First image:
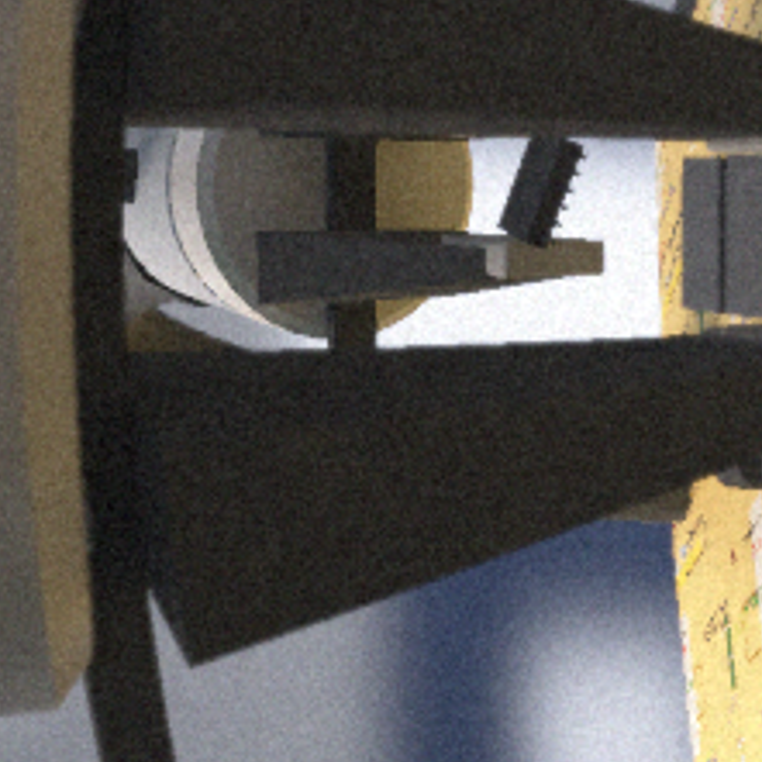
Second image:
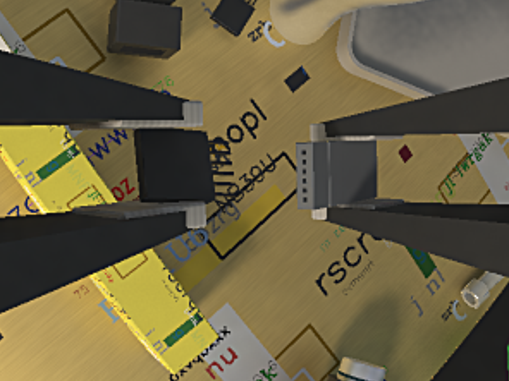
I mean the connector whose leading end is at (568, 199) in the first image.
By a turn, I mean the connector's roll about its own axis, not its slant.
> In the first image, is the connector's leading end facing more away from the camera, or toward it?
Toward
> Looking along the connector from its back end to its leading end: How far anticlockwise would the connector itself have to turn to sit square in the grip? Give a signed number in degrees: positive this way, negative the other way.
-19.1
